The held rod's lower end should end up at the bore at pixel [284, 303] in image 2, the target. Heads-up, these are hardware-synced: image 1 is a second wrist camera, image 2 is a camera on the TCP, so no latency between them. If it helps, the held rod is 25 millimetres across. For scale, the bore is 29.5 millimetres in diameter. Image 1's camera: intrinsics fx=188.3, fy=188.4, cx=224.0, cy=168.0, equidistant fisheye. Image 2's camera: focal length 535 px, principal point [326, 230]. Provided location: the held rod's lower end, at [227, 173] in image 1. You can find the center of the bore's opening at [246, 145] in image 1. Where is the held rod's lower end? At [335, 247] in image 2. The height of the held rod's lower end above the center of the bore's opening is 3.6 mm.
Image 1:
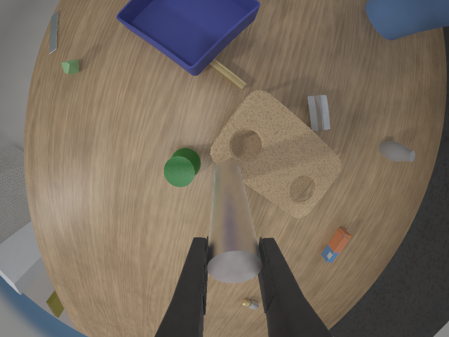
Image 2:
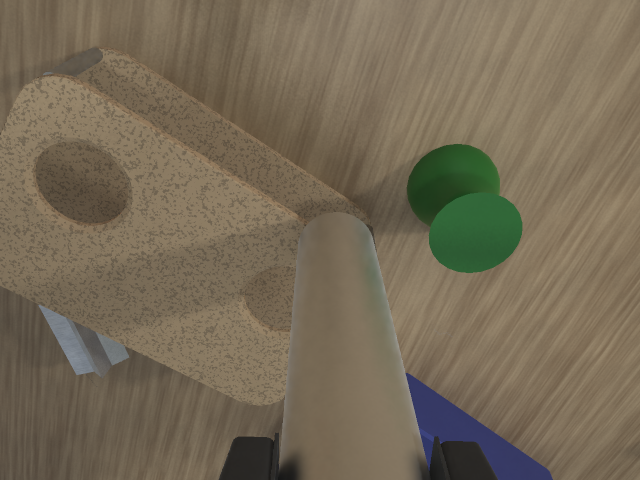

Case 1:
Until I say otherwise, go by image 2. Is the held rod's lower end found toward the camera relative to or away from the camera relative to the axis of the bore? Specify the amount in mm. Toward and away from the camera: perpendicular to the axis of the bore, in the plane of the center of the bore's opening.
toward, 26.5 mm
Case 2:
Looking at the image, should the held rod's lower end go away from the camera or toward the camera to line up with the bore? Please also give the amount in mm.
away, 26.5 mm
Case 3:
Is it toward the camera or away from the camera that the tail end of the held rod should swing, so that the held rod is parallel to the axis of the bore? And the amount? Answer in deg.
away, 8°
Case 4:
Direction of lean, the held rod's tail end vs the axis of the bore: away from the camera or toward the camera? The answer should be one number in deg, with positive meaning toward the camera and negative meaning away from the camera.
8
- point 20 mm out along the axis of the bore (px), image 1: [250, 148]
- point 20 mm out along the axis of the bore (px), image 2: [280, 340]
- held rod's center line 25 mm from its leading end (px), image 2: [338, 283]
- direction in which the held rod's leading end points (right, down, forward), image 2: [-0.02, -0.38, 0.93]
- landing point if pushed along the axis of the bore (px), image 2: [335, 242]
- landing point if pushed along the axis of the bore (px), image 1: [227, 172]
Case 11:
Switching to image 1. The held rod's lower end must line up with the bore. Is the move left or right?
right
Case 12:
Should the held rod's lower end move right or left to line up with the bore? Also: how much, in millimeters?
right, 18.0 mm
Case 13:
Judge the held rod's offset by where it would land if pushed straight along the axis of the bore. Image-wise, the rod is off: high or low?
Low
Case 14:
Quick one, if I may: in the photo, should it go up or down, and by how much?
Up, 25.7 mm
